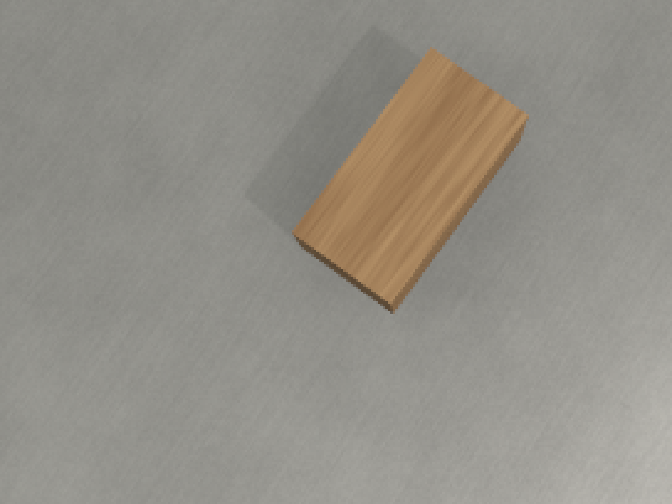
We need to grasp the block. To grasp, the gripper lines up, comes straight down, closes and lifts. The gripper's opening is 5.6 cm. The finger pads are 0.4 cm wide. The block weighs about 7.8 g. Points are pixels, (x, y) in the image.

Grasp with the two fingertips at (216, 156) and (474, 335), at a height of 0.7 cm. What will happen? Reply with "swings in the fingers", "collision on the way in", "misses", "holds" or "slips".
holds
